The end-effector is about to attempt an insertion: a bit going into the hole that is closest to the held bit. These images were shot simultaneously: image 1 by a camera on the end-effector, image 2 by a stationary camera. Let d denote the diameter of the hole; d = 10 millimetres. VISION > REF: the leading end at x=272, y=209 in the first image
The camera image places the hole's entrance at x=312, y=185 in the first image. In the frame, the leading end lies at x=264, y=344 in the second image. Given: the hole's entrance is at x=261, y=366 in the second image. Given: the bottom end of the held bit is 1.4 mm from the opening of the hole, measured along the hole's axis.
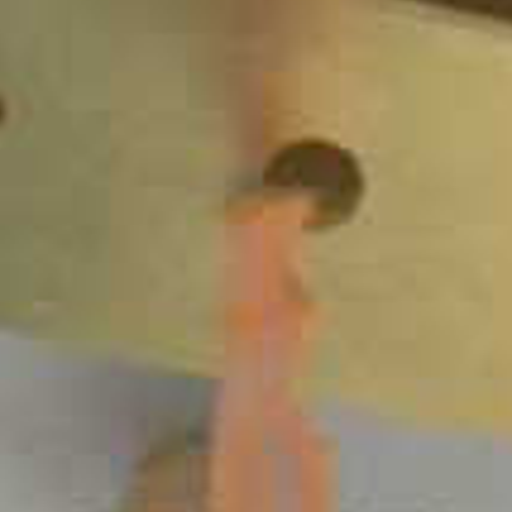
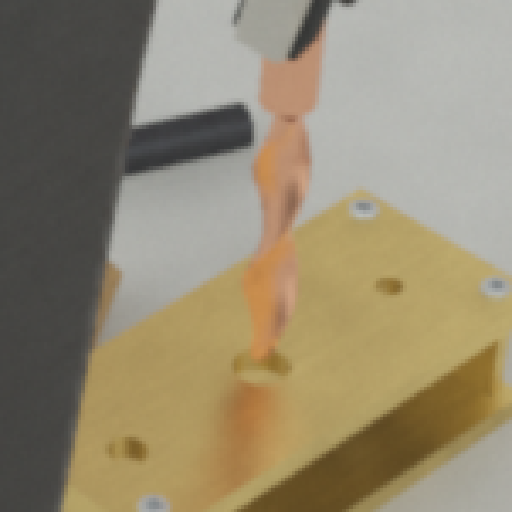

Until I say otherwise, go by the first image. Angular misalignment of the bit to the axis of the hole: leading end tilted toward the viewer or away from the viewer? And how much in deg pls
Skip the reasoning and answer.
0°
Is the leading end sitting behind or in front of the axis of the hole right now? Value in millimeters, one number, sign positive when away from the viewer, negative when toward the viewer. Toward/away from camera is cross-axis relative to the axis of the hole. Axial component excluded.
2
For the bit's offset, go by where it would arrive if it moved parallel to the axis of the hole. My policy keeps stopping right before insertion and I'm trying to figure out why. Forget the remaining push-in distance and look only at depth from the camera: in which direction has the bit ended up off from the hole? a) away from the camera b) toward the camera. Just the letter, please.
a
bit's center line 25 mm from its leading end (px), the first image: x=272, y=326
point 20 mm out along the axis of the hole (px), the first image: x=315, y=275
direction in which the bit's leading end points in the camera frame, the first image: [-0.01, -0.43, 0.90]
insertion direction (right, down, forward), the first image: [-0.01, -0.43, 0.90]
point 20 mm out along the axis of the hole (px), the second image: x=270, y=276
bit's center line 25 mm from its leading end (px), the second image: x=275, y=231
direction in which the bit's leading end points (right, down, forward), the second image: [0.05, 0.76, 0.65]
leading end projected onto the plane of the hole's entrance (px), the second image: x=263, y=350
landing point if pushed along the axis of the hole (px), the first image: x=272, y=203
